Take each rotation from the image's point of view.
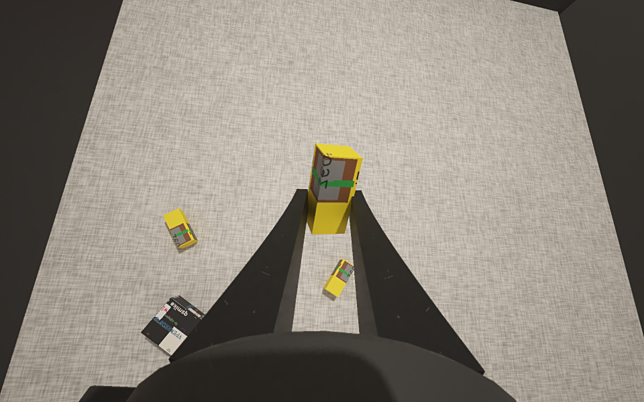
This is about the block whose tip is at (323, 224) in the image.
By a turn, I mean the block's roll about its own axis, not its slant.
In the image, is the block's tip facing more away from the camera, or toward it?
away
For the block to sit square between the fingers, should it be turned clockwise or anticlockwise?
clockwise
